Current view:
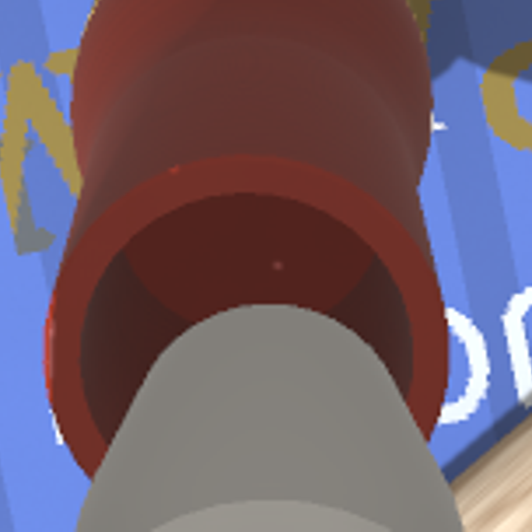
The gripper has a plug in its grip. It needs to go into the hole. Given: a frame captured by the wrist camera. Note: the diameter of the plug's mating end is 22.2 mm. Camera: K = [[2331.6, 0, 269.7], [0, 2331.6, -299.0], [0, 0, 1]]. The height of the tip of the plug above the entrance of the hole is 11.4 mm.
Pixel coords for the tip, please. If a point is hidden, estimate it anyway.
(268,438)

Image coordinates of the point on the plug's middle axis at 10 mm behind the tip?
(269,503)

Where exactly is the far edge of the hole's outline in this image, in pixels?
(245,518)

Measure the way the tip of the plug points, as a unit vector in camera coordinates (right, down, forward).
[0.00, -0.08, 1.00]

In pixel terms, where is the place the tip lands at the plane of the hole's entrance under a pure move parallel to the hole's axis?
(268,373)

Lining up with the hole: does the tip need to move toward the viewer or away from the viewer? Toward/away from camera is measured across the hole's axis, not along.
Toward

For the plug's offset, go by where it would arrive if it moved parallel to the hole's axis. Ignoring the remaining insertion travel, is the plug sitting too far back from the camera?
Yes.

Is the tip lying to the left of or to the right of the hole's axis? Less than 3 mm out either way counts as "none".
none

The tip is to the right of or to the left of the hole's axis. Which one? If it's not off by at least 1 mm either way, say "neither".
Right

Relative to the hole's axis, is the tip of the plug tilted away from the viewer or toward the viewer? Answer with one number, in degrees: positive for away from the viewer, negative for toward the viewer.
0
